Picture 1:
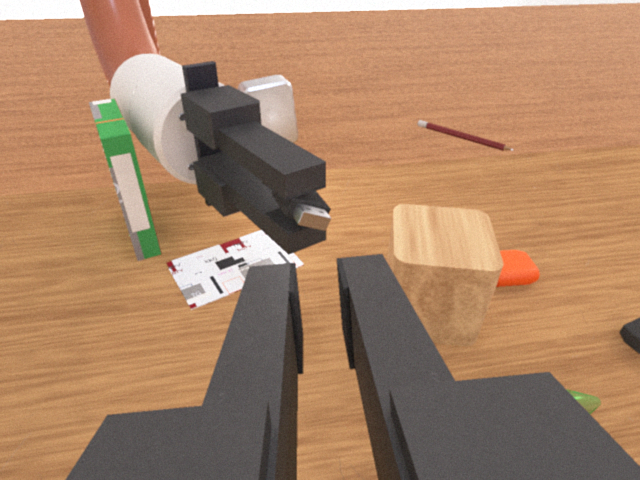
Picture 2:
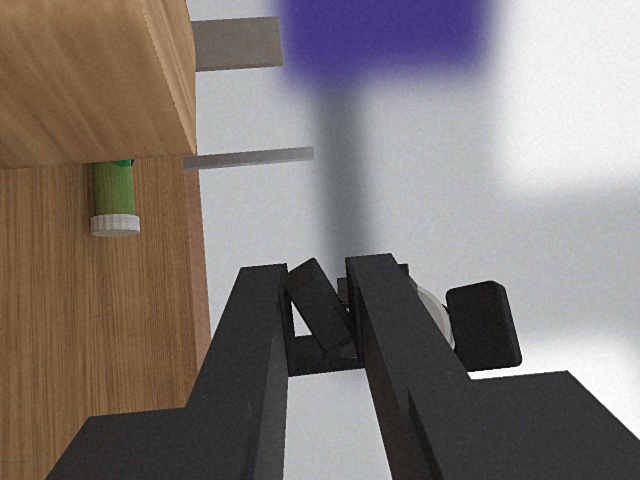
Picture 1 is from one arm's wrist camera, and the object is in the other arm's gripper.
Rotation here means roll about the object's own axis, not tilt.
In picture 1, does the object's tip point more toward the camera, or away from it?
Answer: toward
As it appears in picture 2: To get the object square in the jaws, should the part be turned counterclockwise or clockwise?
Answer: clockwise
